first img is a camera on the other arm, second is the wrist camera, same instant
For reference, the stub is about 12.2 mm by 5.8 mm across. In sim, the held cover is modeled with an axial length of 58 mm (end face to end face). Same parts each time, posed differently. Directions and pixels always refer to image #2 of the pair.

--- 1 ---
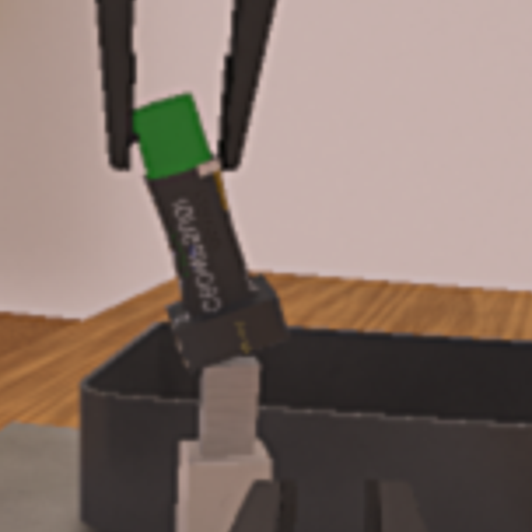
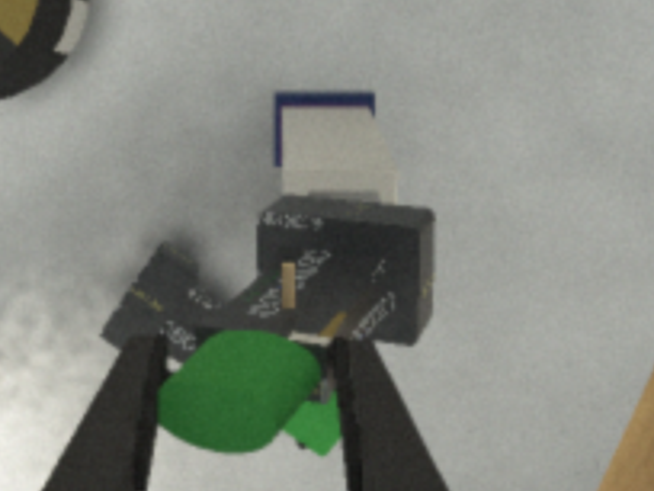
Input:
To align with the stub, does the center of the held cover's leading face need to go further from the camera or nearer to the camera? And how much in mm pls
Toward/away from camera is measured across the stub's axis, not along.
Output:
0.0 mm
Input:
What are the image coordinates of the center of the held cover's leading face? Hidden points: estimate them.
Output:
[354, 255]

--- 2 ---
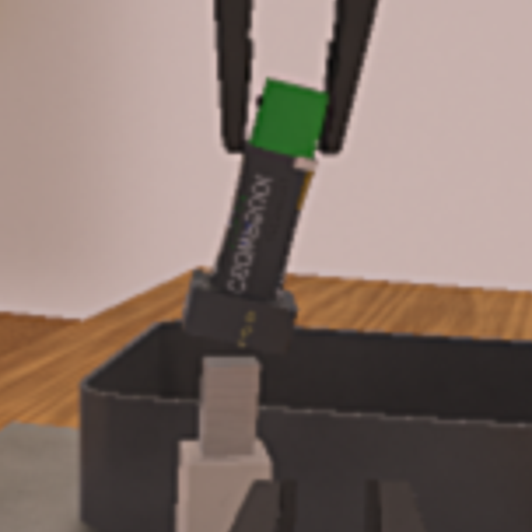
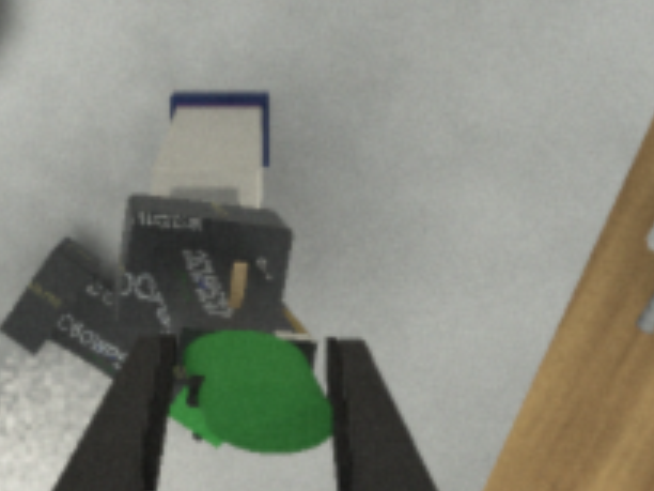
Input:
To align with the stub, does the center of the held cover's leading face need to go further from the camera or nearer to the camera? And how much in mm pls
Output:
0.0 mm
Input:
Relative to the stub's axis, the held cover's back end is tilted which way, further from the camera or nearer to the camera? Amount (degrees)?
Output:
4 degrees nearer
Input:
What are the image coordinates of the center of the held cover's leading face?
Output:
[195, 255]

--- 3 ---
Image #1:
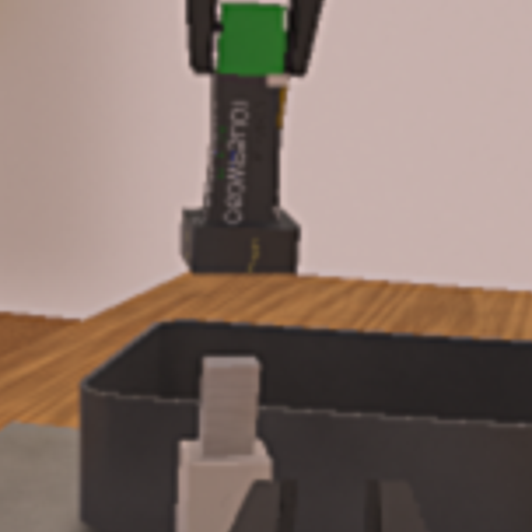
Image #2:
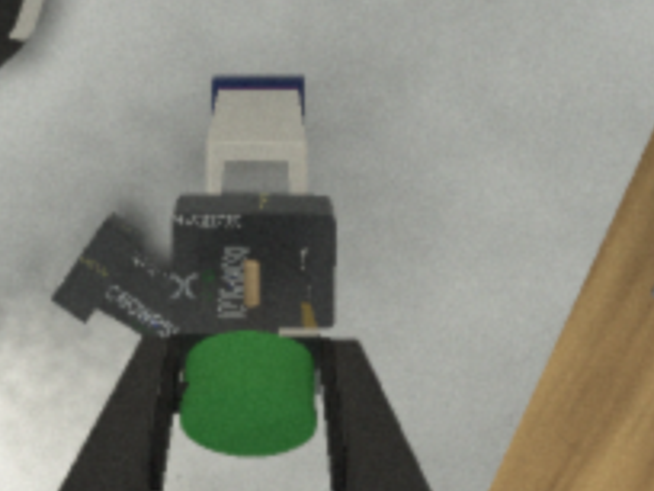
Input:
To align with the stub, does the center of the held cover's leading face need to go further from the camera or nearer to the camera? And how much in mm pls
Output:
0.0 mm
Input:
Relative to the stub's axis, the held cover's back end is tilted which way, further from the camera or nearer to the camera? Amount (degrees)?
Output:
0 degrees
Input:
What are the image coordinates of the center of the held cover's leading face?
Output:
[253, 248]
